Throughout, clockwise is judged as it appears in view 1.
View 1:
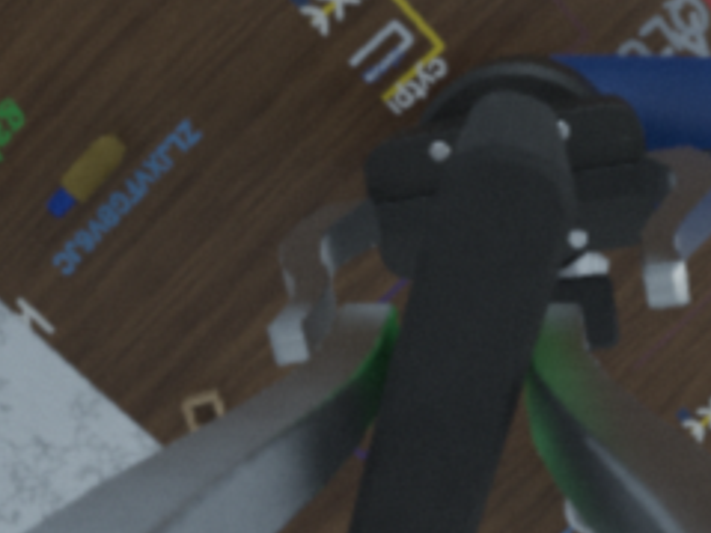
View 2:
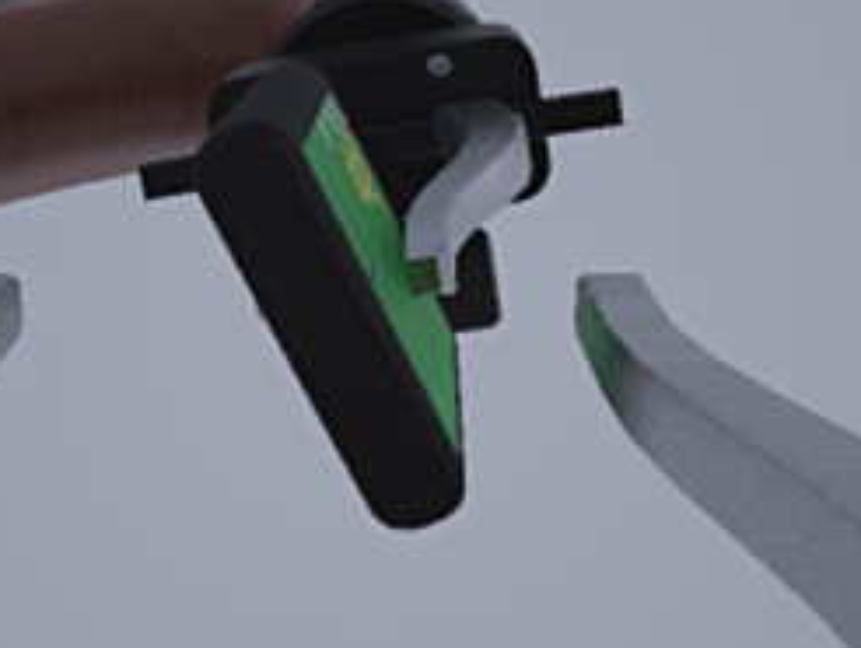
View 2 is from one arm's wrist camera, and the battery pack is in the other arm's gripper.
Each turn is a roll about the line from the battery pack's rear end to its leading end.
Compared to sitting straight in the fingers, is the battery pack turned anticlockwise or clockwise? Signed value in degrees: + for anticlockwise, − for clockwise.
-16

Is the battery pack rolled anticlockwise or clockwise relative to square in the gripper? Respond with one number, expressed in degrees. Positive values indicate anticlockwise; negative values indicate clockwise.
-16

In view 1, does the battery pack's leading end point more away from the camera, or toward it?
away
